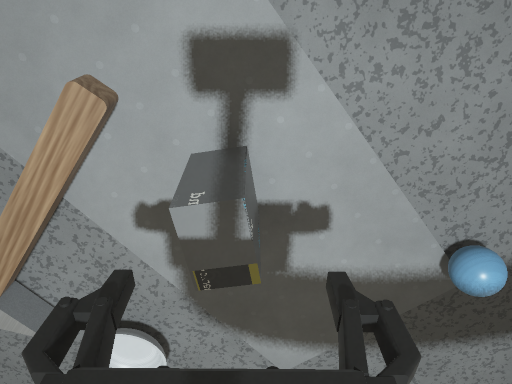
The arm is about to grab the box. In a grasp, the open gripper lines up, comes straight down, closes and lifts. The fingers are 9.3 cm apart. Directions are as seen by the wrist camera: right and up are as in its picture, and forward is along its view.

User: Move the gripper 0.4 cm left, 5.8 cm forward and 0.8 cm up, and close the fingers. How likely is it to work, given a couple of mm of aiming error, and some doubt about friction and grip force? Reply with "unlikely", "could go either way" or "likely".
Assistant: likely
